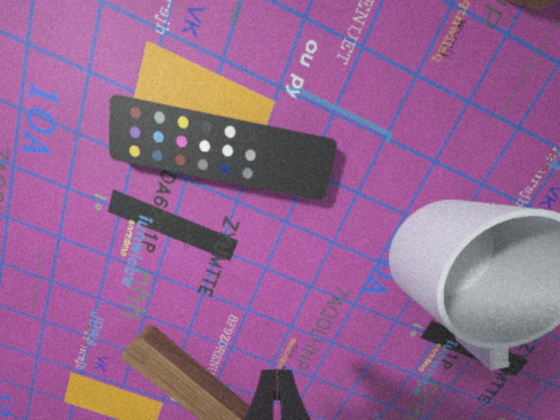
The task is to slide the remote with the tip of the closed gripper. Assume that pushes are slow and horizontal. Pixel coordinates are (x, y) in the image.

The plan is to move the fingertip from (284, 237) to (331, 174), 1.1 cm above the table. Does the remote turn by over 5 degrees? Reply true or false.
true
